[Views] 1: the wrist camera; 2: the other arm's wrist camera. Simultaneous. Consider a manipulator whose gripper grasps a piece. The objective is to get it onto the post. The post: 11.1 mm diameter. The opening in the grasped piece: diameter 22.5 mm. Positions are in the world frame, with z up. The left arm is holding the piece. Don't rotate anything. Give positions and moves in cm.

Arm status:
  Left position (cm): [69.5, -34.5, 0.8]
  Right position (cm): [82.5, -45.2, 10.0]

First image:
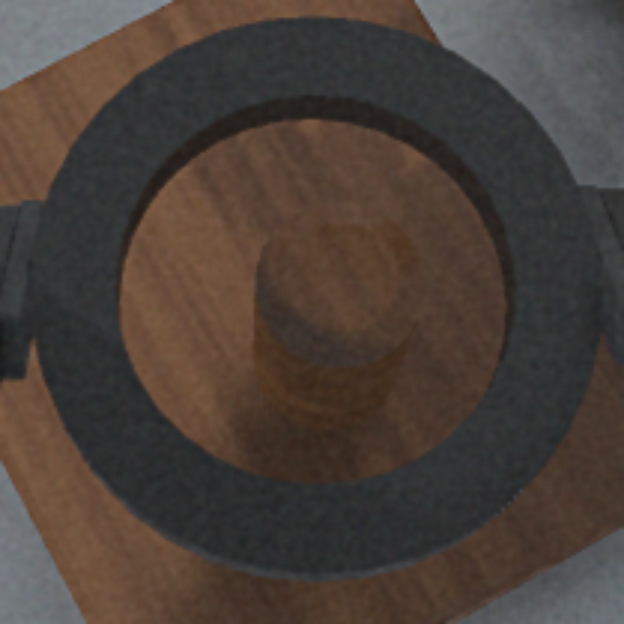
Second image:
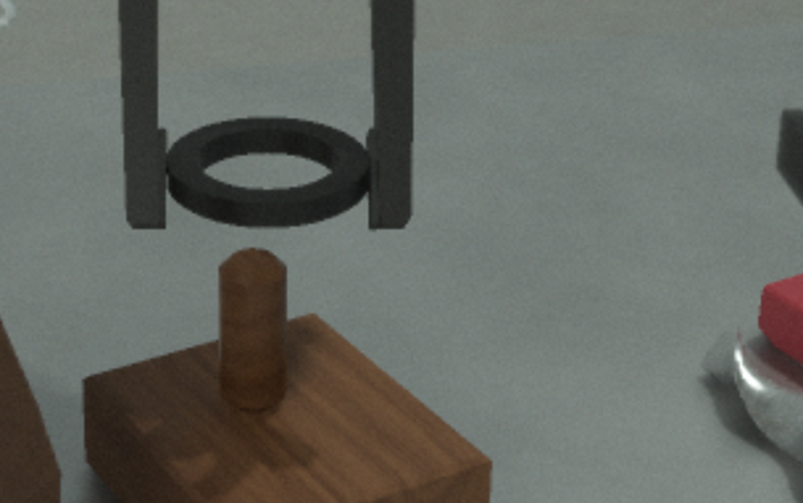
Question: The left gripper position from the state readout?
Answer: [69.5, -34.5, 0.8]
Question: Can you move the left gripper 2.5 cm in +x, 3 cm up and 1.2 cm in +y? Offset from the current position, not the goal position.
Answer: [2.5, 1.2, 3.0]
